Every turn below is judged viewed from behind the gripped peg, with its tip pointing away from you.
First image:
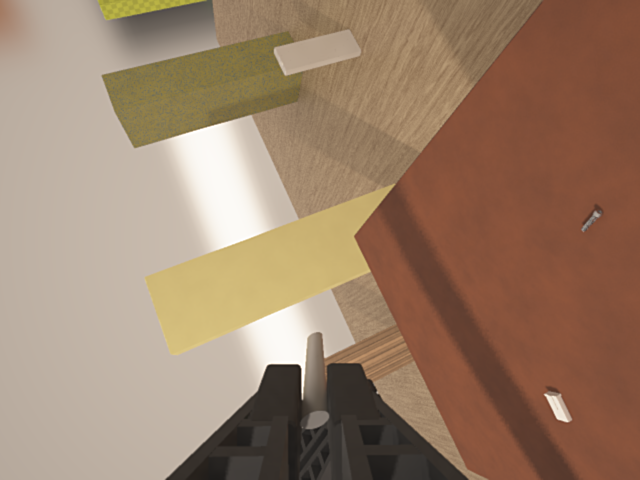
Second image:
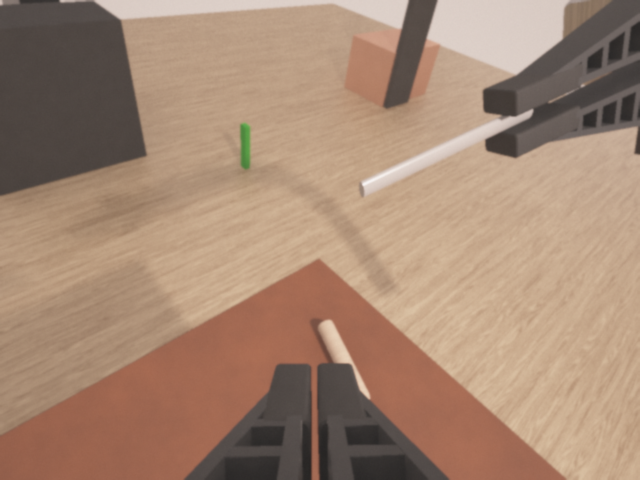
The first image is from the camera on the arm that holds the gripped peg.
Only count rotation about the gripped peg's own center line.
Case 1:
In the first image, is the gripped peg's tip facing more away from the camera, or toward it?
away
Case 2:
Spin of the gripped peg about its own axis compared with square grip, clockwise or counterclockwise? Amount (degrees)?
21° counterclockwise
